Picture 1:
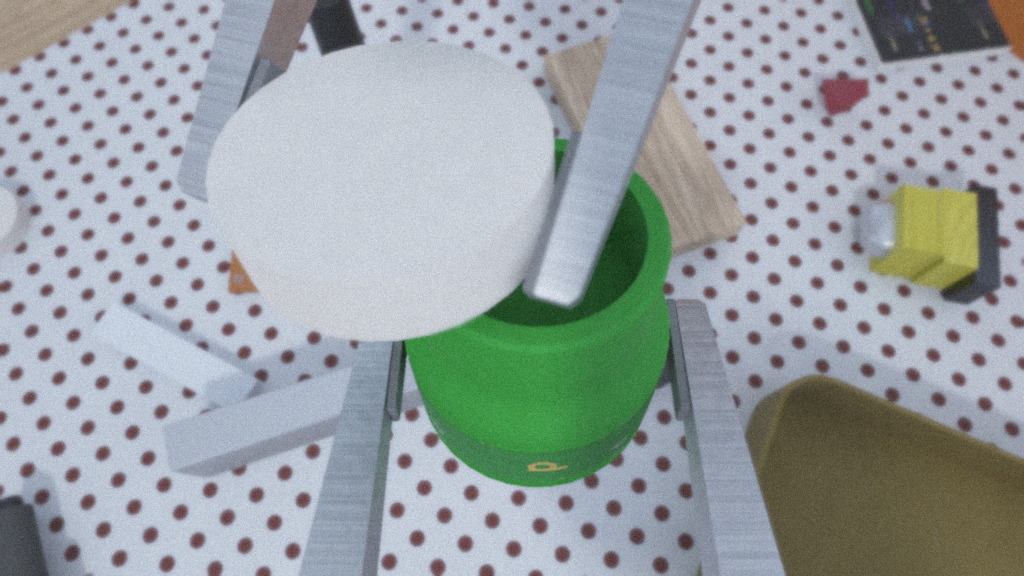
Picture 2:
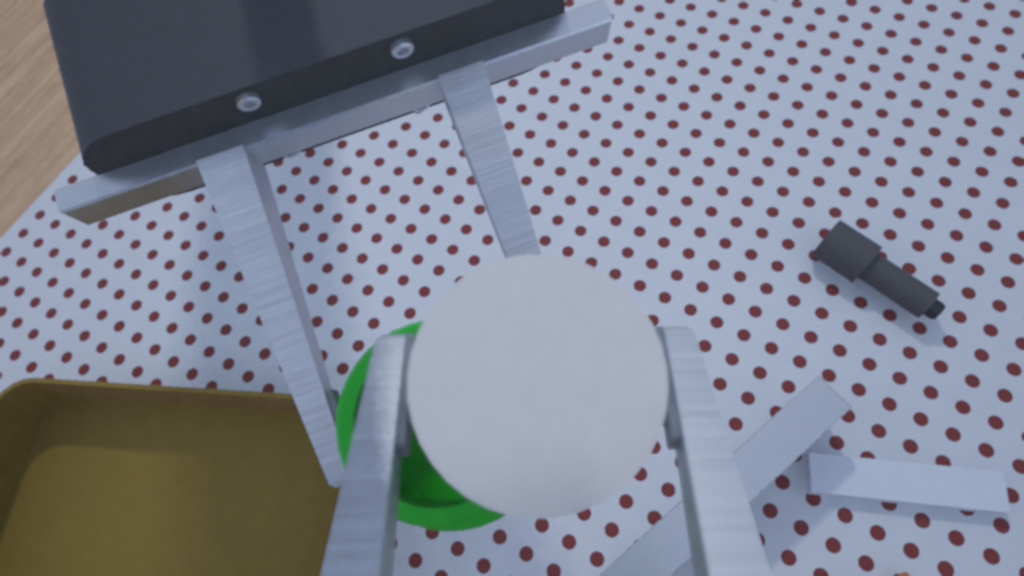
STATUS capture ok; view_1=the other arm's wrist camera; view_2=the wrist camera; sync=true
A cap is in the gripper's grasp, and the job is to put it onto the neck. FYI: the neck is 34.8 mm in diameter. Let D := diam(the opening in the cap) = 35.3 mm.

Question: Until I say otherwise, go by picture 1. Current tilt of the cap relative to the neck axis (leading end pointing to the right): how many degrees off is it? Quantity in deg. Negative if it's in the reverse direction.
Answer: 1

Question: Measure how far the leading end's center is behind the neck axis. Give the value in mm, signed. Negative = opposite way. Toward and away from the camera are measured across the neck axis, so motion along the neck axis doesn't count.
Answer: 2.7

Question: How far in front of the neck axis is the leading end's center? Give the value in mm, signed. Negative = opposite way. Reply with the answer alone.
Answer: -2.7

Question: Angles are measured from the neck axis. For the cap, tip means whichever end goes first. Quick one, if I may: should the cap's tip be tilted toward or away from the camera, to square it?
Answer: Away

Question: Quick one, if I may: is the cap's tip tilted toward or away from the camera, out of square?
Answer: Toward
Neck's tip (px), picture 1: (537, 230)
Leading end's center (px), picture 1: (399, 210)
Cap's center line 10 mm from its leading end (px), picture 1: (383, 150)
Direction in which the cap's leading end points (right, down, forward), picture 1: [0.05, 0.59, 0.80]
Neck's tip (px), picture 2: (437, 419)
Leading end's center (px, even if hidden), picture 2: (533, 383)
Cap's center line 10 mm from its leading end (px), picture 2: (537, 382)
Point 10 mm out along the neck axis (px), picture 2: (428, 418)
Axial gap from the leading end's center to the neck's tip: 3.9 mm
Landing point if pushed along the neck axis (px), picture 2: (533, 385)
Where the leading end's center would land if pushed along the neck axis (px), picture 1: (404, 229)
